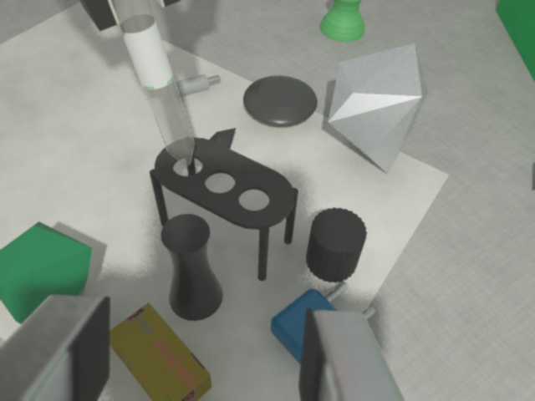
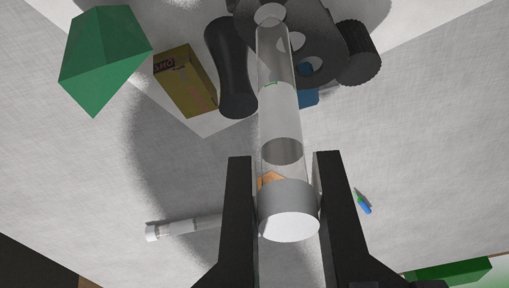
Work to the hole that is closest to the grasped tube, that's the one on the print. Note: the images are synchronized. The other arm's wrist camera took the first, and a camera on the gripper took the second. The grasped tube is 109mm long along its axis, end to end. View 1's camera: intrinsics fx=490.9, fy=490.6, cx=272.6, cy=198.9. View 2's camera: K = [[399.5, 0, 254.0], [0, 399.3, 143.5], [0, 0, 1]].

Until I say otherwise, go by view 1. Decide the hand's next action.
Tilt the grasped tube's tail end 8 degrees right and 4 degrees toward the camera, pivoting on its tip. Then slide it straight in.
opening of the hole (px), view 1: [187, 165]
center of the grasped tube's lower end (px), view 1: [187, 163]
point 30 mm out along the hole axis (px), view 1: [181, 122]
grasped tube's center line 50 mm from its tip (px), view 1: [159, 86]
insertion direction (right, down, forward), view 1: [-0.04, 0.63, 0.78]
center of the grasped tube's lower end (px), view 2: [270, 17]
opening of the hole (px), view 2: [270, 17]
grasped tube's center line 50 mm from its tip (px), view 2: [276, 89]
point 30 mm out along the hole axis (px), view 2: [282, 61]
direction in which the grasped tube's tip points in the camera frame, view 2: [-0.02, -0.76, 0.65]
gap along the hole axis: 0.4 mm
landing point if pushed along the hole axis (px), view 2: [270, 16]
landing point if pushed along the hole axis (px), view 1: [187, 164]

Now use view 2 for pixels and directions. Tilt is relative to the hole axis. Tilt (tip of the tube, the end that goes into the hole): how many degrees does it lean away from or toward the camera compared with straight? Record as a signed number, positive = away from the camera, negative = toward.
7°

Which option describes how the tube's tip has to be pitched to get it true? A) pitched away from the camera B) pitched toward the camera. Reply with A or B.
B
